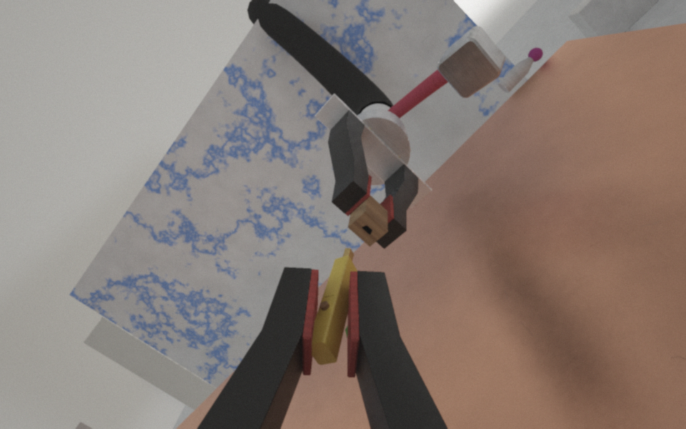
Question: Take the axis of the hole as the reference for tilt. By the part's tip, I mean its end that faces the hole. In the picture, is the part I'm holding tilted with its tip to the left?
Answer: No

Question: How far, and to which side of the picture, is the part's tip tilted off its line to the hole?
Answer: 4° to the right

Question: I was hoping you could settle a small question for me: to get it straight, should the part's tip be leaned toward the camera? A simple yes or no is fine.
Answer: No

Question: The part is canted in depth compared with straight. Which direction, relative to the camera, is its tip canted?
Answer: Toward the camera

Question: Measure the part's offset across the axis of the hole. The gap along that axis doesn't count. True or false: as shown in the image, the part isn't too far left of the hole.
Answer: False

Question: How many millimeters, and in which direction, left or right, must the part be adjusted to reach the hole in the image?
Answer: 7 mm, right

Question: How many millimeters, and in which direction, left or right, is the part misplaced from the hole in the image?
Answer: 7 mm, left

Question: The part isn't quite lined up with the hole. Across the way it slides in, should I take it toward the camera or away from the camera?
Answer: away

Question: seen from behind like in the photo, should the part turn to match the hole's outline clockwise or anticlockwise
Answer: anticlockwise

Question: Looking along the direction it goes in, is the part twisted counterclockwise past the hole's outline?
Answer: No.
